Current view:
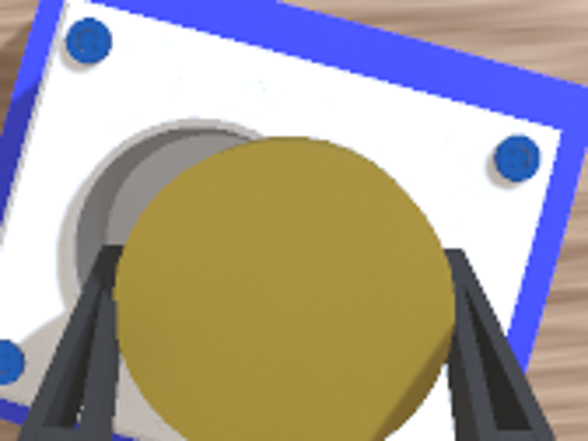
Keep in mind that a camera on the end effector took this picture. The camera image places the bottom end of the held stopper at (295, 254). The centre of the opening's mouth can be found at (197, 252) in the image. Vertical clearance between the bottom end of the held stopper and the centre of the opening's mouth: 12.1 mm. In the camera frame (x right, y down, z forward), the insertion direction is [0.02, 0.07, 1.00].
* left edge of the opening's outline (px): (74, 250)
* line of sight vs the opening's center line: 6°
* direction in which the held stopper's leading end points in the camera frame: [0.06, -0.08, 1.00]
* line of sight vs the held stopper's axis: 12°
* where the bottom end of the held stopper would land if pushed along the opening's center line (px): (295, 249)
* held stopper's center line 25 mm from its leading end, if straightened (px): (294, 269)
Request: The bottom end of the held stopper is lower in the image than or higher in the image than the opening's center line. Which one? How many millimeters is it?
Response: higher, 0.4 mm
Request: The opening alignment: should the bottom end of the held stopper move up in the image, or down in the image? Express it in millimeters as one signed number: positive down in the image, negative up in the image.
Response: 0.4
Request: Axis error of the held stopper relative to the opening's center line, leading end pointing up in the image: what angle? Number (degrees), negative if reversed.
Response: 8
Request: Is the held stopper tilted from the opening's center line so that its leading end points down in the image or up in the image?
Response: up
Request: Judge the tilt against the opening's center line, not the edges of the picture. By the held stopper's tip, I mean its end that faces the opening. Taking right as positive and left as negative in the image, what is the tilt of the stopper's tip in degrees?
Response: 2°
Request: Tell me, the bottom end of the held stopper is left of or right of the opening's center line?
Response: right
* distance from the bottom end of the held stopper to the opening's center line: 13.2 mm
